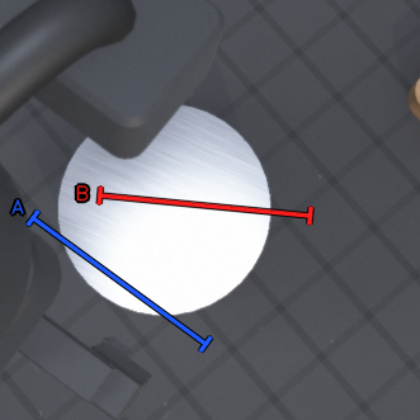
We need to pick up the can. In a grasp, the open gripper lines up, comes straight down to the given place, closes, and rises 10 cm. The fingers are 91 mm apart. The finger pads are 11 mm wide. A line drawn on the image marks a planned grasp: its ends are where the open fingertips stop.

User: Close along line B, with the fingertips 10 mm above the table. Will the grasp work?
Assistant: No.
